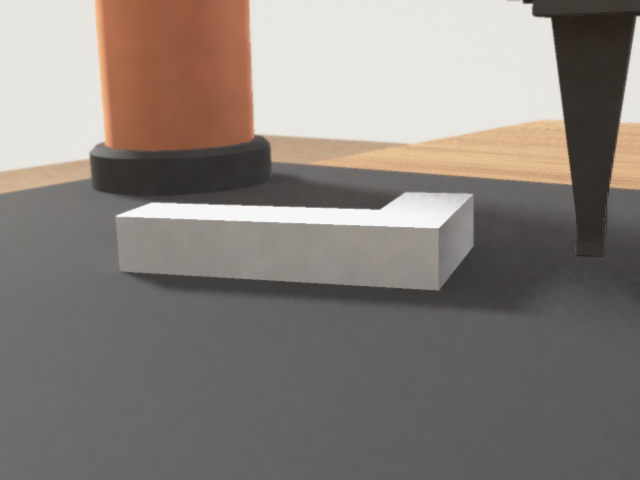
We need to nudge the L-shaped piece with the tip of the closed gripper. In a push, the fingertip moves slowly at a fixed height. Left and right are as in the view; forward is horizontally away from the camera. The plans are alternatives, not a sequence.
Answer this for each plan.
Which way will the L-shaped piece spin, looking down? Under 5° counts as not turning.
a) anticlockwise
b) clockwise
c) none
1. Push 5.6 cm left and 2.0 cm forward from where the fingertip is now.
c
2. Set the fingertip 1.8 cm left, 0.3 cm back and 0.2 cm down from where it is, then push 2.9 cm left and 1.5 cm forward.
c
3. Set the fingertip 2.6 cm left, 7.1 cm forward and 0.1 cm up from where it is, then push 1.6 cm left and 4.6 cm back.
b
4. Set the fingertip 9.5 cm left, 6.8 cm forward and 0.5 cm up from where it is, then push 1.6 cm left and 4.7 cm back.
a
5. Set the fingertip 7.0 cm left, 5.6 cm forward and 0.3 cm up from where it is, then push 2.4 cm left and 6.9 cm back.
a
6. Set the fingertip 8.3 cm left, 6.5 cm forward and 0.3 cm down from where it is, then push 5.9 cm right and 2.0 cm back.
b
